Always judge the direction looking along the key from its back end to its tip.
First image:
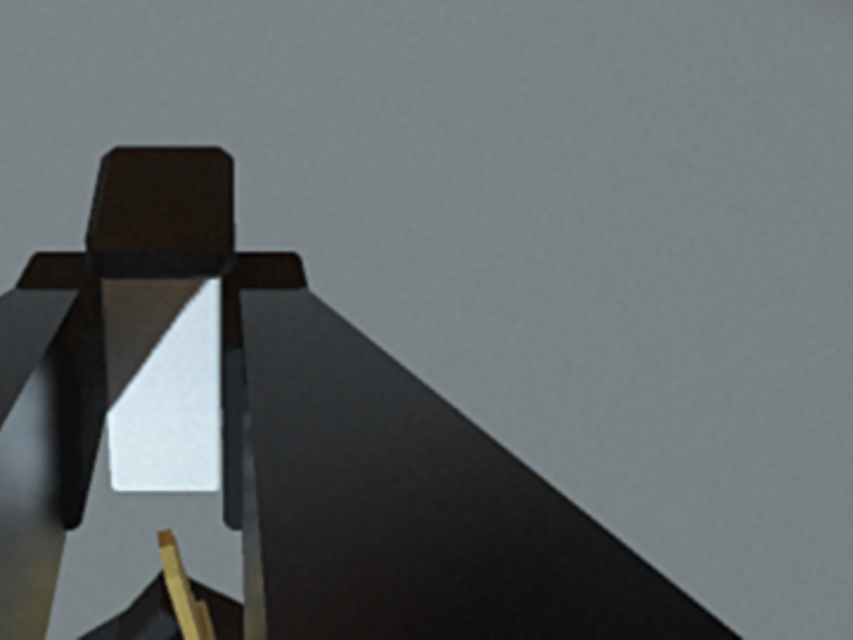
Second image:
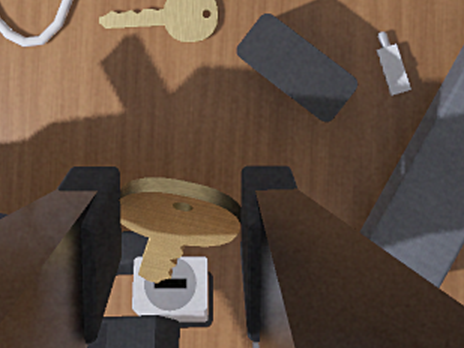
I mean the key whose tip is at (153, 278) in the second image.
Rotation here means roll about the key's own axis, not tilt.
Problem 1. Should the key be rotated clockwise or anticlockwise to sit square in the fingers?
anticlockwise
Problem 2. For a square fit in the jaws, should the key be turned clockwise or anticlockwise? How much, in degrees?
anticlockwise, 9°
